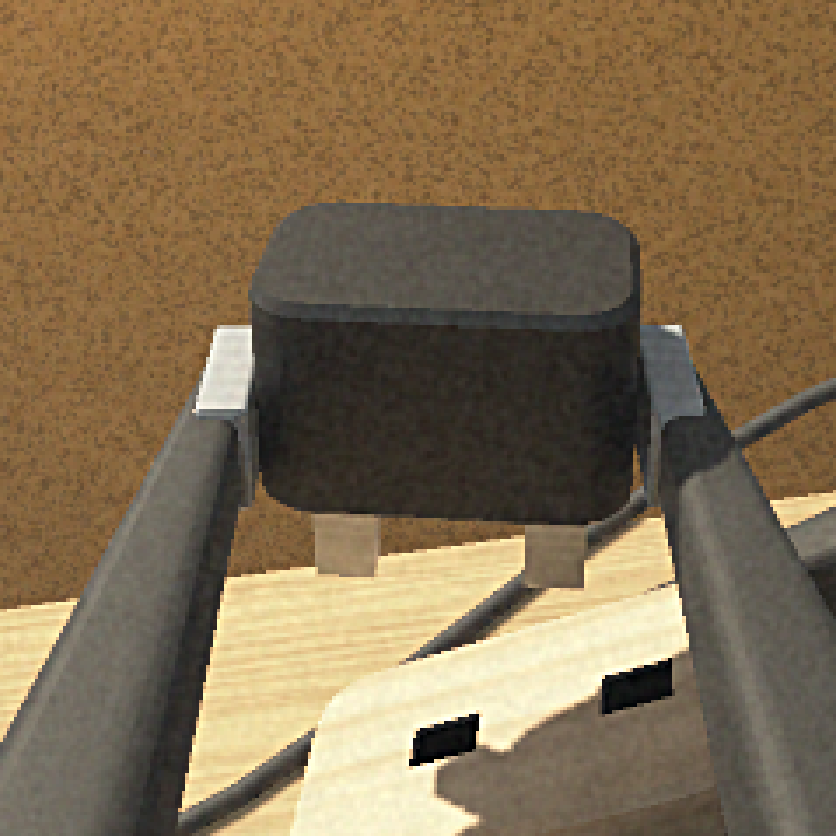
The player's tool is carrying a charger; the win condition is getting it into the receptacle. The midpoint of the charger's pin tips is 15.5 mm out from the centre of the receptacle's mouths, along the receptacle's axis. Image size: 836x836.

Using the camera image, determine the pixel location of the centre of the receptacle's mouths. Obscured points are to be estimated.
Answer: (539, 713)
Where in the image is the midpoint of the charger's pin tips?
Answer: (450, 573)
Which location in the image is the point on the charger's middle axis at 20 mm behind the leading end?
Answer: (450, 414)
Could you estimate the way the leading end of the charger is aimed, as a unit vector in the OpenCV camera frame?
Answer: [0.00, 0.91, 0.41]
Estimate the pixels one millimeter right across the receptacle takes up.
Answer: 9.6
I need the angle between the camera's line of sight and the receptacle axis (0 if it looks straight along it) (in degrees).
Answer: 52
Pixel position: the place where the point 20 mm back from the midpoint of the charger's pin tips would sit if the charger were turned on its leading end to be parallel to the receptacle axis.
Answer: (369, 424)
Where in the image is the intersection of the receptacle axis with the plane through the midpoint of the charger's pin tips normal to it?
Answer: (478, 602)
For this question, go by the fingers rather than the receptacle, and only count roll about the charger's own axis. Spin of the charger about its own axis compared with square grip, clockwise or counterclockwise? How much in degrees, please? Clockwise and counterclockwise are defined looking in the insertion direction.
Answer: 5 degrees clockwise
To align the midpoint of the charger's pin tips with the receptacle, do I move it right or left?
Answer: right
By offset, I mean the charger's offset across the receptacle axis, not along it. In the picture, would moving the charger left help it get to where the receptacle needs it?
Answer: No
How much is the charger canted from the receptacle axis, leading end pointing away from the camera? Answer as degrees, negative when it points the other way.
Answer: +11
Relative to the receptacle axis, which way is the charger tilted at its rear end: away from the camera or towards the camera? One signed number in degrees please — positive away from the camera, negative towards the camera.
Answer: -11
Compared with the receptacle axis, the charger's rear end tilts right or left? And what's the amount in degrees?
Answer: 22 degrees right
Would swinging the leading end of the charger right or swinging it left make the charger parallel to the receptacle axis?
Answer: right
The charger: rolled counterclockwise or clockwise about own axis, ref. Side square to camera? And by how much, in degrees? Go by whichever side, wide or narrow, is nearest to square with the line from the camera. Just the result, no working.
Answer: 5 degrees clockwise
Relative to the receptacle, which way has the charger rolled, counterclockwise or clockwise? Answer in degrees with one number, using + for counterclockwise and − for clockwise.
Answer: +1
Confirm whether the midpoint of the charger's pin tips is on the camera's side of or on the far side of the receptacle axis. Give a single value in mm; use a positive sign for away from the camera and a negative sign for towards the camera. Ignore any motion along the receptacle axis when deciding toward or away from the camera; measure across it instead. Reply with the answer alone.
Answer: +7.4
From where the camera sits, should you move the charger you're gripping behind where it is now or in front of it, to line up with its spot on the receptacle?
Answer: In front
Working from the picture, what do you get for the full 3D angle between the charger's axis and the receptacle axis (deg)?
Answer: 25
